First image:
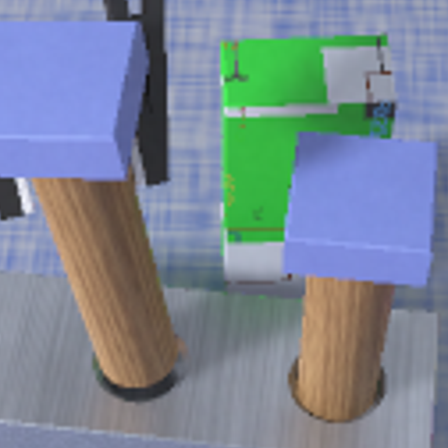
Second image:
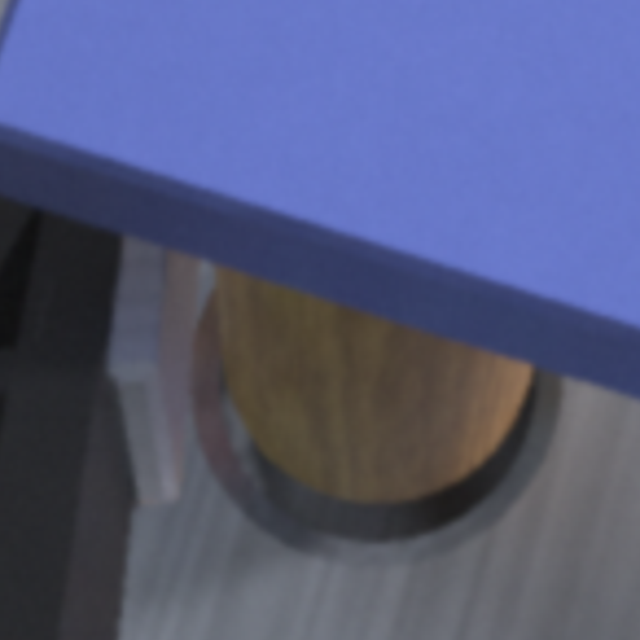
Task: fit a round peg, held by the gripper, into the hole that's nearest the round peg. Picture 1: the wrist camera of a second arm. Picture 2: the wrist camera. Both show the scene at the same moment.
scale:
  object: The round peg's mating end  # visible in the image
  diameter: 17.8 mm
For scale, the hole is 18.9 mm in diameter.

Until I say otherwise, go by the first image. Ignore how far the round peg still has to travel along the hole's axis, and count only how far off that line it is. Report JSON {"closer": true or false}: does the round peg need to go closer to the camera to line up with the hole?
{"closer": false}
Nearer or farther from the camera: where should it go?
farther
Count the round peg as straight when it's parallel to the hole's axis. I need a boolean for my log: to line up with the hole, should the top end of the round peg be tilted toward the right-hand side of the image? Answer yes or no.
yes
